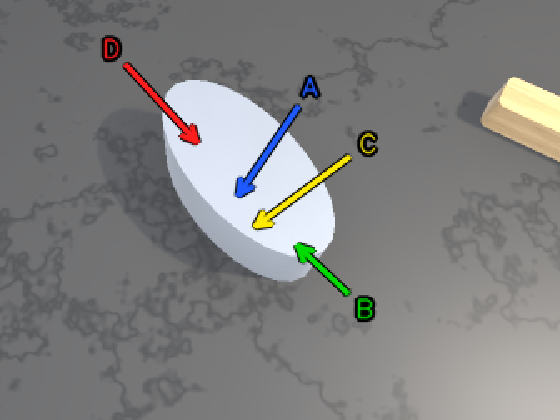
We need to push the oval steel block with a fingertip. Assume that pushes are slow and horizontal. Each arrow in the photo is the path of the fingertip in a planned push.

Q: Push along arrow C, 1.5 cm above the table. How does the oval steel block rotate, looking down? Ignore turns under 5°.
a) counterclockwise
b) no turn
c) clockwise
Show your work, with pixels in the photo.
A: The push goes from (348, 157) to (256, 225).
In the photo, it goes mostly left.
The center of mass is at (240, 180). Projected to the push's height, it's at (239, 184).
The push's line passes below the center of mass.
Pushing left, below the center of mass, turns it clockwise.
Answer: c
